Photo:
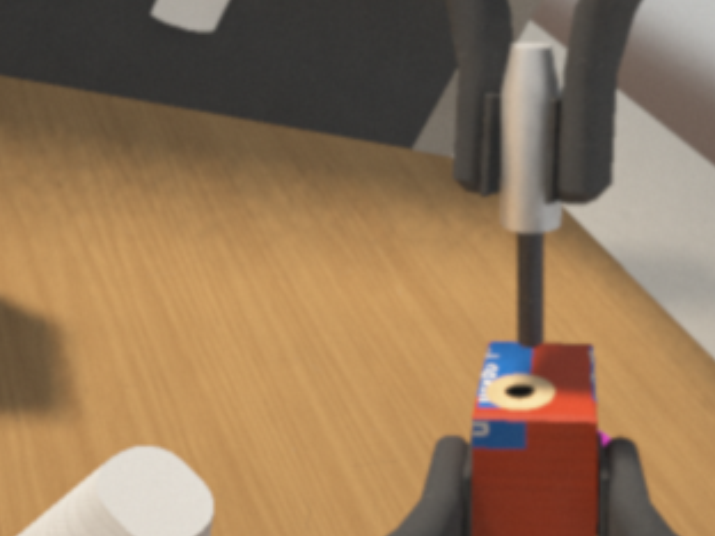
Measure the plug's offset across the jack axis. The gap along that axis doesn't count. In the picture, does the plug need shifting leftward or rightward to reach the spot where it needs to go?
It needs shifting leftward.

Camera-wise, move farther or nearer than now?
Nearer
